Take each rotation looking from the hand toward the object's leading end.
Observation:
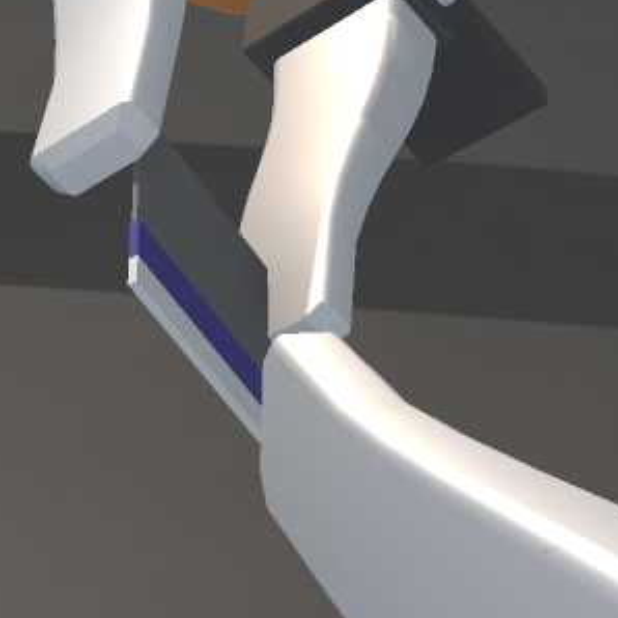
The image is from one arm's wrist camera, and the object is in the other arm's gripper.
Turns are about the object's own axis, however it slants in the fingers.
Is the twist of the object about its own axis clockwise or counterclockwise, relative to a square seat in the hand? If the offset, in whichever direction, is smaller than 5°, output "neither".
counterclockwise

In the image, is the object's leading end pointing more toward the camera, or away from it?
toward
